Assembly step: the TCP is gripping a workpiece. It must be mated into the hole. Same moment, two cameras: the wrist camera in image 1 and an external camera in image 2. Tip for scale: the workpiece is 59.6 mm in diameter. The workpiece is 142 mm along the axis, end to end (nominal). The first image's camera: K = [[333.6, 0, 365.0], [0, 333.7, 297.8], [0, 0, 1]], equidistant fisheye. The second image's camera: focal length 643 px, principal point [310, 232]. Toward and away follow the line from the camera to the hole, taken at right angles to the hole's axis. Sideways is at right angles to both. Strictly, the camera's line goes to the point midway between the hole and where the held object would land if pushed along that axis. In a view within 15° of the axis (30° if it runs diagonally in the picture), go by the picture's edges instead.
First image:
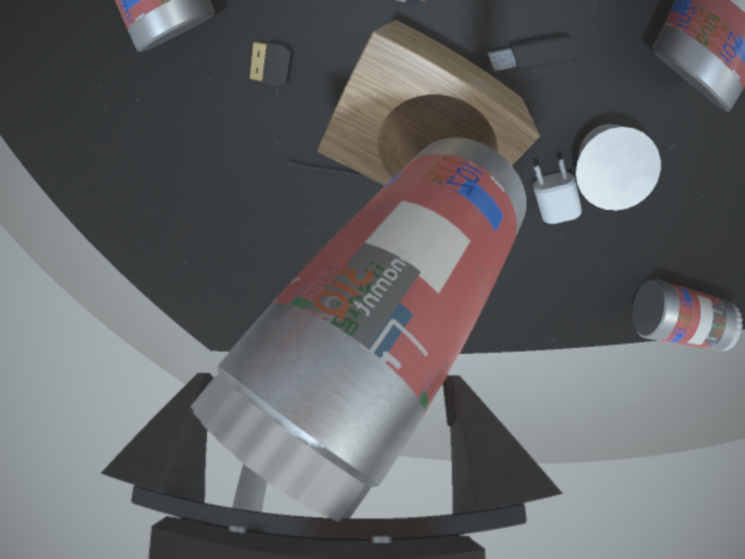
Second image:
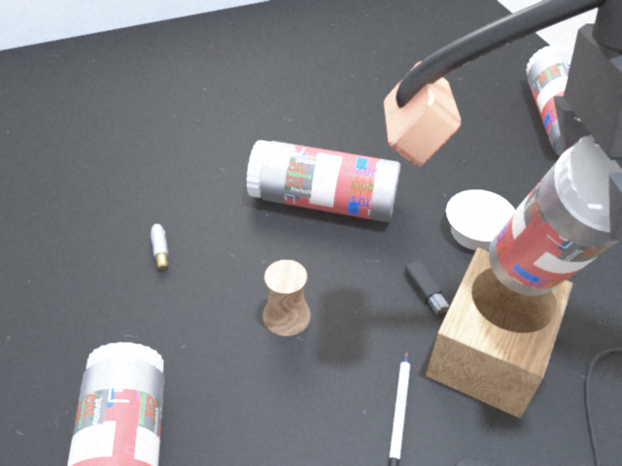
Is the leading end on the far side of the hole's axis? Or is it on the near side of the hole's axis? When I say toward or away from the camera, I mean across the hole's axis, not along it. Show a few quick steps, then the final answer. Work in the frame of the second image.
The second image: leading end at [526, 259], hole at [513, 297]
The first image: leading end at [467, 192], hole at [437, 150]
Let g be the gap along the axis, d the offset away from the second image's camera, and s the offset to the right in the second image
s ≈ -2.3 mm
In the second image it looks 31.1 mm out along the axis: 0.64 g + 0.77 d = 31.1
In the first image it looks 17.9 mm across the axis (right is positive): 0.9 d - 0.43 s = 17.9
Solving: g = 26.0 mm, d = 18.8 mm
So: Far side

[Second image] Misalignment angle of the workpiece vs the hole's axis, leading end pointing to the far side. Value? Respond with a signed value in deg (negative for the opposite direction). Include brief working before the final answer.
Leading end at [526, 259]
50 mm back along its center line: [551, 235]
If it were straight, that would be at [544, 214]
The difference has a component of 13.8 px to the near side
At about 0.98 px/mm, that's 13.8 / 0.98 = 14.1 mm
Its rear end leans asin(14.1 / 50) = 16° that way, so its leading end points to the far side
So: 16

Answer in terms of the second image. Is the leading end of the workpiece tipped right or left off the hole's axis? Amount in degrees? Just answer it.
11 degrees left
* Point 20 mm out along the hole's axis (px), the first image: [434, 169]
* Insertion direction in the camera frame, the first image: [0.23, -0.79, 0.57]
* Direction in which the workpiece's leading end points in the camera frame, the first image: [0.55, -0.70, 0.45]
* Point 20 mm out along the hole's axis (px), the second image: [520, 282]
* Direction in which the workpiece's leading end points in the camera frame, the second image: [-0.05, 0.38, 0.93]
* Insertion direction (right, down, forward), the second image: [-0.01, 0.67, 0.74]
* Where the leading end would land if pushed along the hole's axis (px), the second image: [517, 280]
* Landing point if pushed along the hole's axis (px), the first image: [467, 166]
